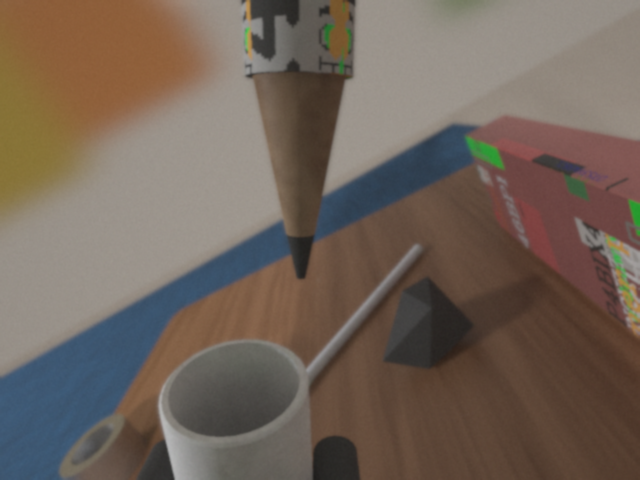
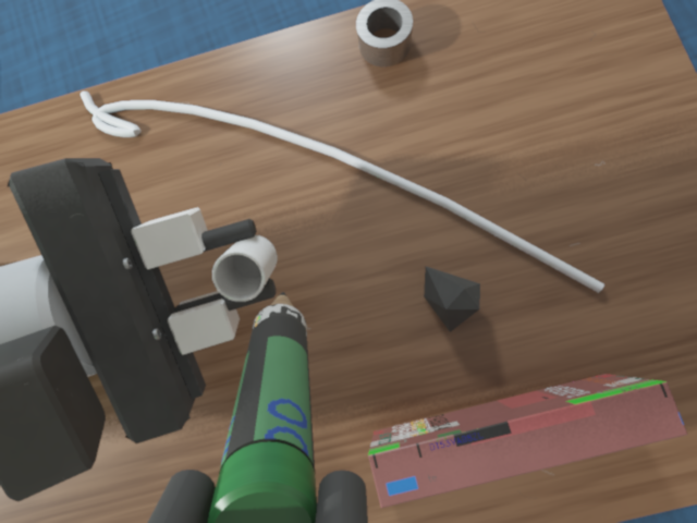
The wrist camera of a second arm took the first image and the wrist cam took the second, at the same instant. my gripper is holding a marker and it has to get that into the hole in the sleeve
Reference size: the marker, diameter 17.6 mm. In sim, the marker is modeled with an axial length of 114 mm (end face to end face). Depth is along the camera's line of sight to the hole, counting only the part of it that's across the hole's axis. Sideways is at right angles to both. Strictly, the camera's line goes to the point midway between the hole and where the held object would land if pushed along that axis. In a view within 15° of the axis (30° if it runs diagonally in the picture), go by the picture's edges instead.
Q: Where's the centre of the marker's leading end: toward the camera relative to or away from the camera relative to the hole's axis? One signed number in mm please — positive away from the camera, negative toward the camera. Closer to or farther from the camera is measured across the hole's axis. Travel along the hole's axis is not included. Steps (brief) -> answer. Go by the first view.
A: The first view: leading end at [301, 277], hole at [235, 382]
The second view: leading end at [282, 294], hole at [238, 277]
Let g be the gap along the axis, d the offset away from the first view's camera, and s the offset to the right in the first view
s ≈ 12.3 mm
In the first view it looks 16.0 mm out along the axis: 0.75 g + 0.66 d - 0.08 s = 16.0
In the second view it looks -5.4 mm out along the axis: 0.38 g - 0.83 d + 0.41 s = -5.4
Solving: g = 8.2 mm, d = 16.4 mm
Answer: +16.4

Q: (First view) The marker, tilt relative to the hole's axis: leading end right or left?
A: Left

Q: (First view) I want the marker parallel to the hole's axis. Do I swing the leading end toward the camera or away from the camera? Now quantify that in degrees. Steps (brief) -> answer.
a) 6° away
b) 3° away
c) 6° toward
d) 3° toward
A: Leading end at [301, 277]
30 mm back along its center line: [299, 109]
If it were straight, that would be at [293, 109]
The difference has a component of 2.7 px away from the camera
At about 0.84 px/mm, that's 2.7 / 0.84 = 3.2 mm
Its rear end leans asin(3.2 / 30) = 6° that way, so its leading end points toward the camera
Answer: a
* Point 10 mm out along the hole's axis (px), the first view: [228, 328]
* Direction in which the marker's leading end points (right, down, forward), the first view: [-0.01, 0.96, 0.29]
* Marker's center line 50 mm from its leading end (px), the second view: [278, 349]
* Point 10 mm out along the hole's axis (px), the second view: [232, 284]
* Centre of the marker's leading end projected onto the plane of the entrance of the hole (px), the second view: [285, 287]
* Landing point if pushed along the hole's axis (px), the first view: [302, 315]
